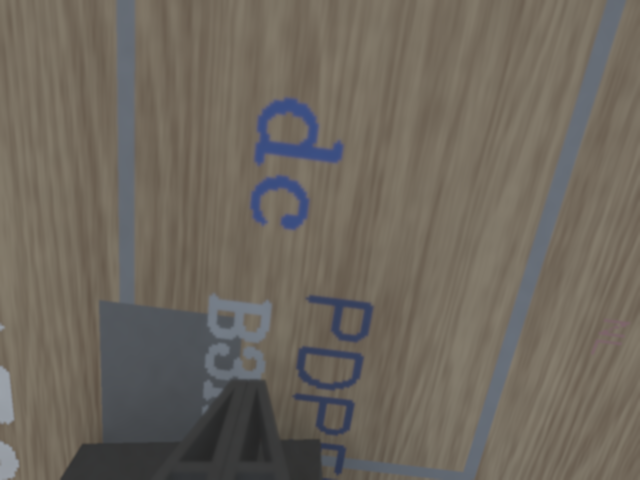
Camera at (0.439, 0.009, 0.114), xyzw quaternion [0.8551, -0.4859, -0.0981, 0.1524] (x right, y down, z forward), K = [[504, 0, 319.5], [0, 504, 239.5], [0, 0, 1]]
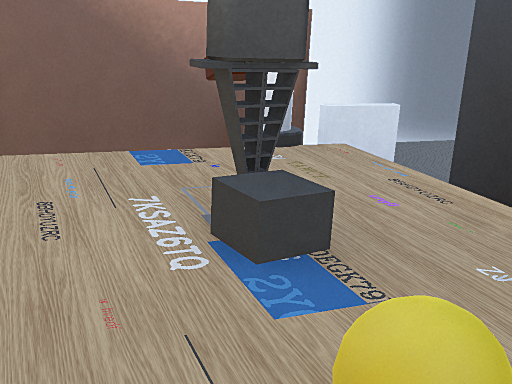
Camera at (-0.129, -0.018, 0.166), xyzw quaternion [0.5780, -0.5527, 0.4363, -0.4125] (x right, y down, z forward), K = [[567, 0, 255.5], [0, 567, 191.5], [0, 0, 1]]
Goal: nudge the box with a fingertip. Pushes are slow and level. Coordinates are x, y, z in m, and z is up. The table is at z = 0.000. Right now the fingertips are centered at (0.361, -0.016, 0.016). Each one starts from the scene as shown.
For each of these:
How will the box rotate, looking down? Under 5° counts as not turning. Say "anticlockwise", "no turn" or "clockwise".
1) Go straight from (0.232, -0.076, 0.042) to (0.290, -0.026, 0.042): clockwise
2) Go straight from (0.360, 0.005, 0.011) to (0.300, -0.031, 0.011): no turn
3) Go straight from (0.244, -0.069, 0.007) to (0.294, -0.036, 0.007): no turn
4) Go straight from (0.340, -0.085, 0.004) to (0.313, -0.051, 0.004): no turn
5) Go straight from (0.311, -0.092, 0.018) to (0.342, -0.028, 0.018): anticlockwise
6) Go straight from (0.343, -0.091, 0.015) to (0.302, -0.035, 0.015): no turn
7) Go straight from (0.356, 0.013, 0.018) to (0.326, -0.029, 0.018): clockwise
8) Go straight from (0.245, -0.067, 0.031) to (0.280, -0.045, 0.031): no turn
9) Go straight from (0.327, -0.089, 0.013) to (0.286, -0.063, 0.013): clockwise
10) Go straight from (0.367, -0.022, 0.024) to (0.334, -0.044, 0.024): clockwise
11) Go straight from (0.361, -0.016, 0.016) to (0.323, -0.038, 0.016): clockwise
